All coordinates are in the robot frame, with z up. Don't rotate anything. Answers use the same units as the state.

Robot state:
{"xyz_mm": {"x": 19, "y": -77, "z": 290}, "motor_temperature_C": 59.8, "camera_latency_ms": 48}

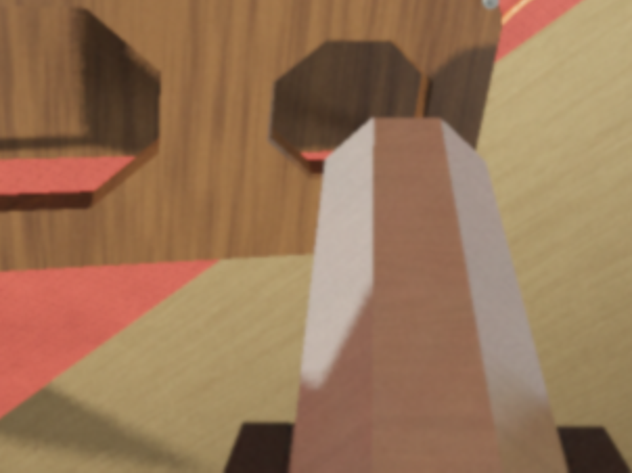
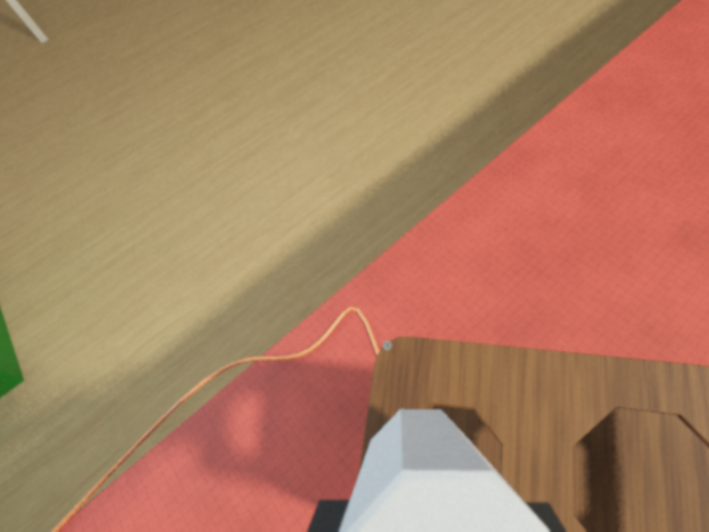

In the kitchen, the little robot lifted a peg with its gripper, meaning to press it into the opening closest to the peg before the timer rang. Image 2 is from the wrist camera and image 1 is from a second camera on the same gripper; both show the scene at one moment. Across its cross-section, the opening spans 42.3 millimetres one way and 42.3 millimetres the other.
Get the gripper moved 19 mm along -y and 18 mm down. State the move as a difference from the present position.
{"x": 0, "y": -19, "z": -18}
